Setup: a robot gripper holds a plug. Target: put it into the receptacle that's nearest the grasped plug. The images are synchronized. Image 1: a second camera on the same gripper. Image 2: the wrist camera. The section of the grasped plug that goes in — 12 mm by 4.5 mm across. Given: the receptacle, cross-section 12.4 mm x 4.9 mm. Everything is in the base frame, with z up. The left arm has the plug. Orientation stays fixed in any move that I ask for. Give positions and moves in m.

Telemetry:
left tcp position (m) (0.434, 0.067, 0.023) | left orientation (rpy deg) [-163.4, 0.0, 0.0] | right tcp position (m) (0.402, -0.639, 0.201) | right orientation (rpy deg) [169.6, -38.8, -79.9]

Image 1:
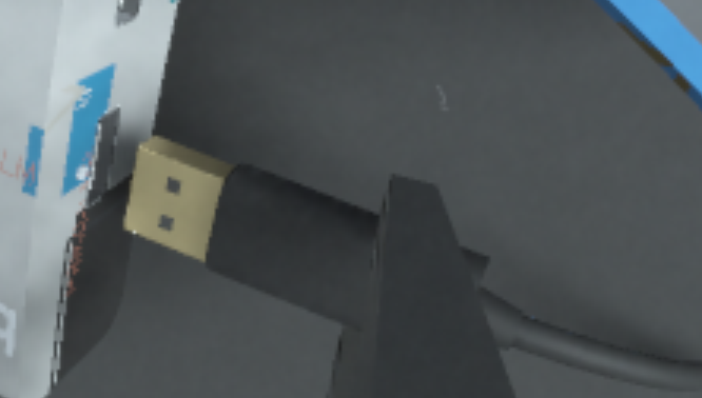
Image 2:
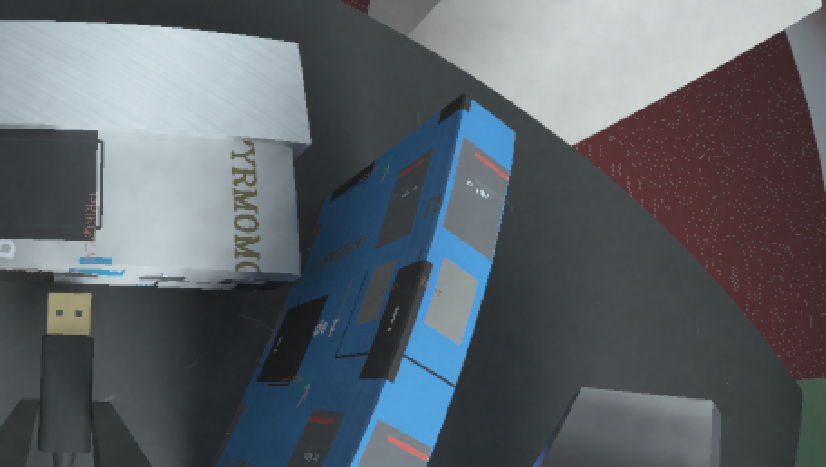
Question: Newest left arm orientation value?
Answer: [-163.4, 0.0, 0.0]
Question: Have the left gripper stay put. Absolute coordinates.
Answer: (0.434, 0.067, 0.023)
